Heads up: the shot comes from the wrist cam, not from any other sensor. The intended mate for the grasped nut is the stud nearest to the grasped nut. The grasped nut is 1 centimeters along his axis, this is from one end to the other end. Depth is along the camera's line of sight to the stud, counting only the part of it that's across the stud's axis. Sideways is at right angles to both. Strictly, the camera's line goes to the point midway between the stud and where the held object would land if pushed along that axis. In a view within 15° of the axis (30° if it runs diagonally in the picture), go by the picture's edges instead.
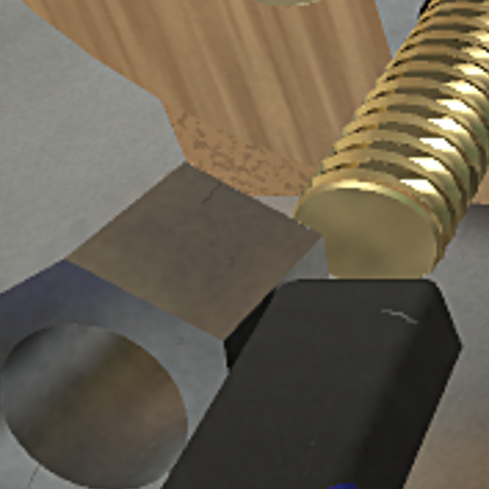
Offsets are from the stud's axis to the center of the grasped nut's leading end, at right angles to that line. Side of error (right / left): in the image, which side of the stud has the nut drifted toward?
Left
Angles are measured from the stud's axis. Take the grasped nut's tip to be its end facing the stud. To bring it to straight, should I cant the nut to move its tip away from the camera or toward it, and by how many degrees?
Tip toward the camera, 8.9°
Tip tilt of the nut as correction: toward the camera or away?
As correction, the tip should be tilted 8.9° toward the camera.
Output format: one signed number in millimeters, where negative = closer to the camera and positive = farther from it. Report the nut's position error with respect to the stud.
5.5
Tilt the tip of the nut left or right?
Left
